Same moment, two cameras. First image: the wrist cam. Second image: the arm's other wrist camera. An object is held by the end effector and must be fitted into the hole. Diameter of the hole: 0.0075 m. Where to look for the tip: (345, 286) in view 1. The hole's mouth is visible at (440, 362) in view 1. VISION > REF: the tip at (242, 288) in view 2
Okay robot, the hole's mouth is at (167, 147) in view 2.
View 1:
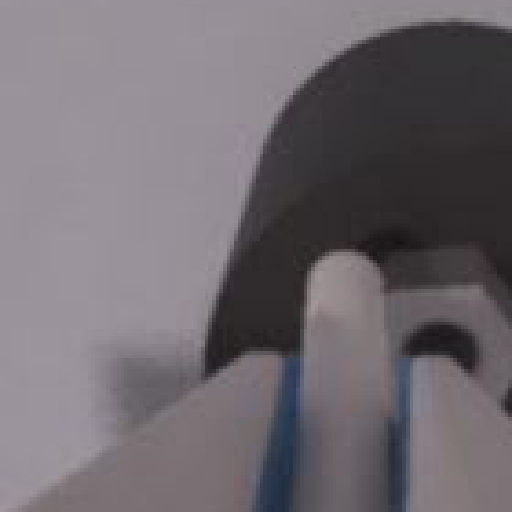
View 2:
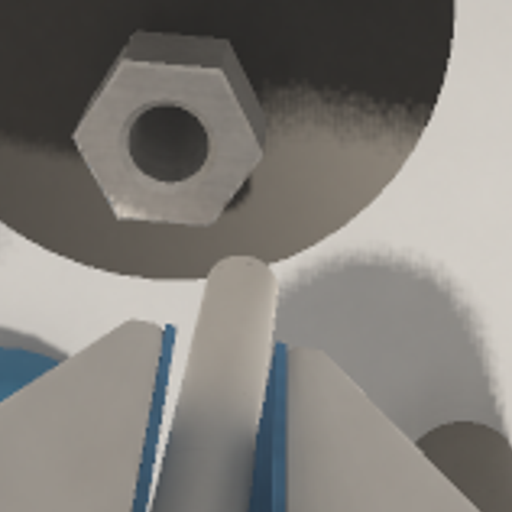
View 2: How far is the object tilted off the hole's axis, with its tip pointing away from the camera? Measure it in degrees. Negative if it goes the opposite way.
-1
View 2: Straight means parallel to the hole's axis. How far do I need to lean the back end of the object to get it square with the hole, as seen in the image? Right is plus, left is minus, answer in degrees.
2°
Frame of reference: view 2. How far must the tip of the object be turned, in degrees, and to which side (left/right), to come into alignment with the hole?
2 degrees, left
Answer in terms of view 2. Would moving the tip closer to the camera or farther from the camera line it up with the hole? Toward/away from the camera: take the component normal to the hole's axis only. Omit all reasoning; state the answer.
Closer
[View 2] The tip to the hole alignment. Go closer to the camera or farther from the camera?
Closer
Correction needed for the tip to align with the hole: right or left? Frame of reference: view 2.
Left
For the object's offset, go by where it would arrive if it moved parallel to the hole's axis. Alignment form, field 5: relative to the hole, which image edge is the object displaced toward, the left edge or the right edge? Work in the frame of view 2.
Right edge
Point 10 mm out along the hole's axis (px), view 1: (442, 414)
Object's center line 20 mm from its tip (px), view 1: (343, 392)
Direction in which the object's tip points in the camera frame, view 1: [-0.04, -0.45, 0.89]
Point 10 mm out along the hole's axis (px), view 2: (155, 188)
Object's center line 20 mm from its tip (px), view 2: (220, 402)
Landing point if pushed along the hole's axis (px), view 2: (244, 264)
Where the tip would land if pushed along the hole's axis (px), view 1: (347, 263)
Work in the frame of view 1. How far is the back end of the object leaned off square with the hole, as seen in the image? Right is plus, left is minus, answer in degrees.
2°
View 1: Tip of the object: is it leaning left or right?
Left.
